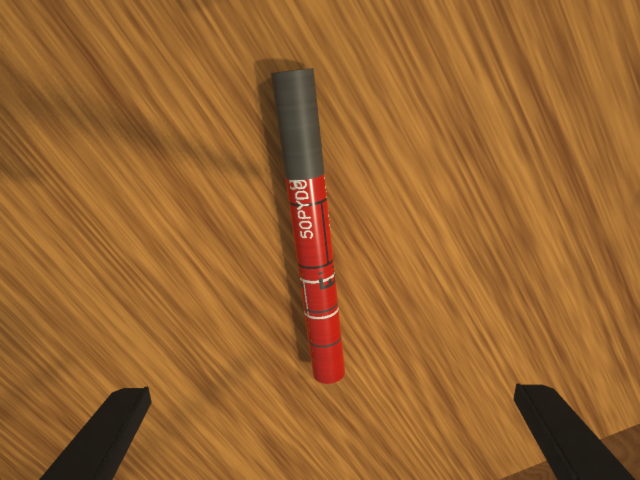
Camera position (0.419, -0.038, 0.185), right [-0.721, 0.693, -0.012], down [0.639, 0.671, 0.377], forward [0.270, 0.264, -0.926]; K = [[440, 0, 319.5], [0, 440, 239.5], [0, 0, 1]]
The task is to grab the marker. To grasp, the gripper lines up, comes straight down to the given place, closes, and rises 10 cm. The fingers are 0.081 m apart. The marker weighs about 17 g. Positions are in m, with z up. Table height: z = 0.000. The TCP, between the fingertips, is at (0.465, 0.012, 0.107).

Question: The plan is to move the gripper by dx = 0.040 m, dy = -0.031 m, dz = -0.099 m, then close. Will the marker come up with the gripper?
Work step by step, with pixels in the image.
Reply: Open fingertips: (121, 245) and (305, 242)
Their height above the table: 0.008 m
Way in: a finger hits the marker at (312, 245).
Answer: No.
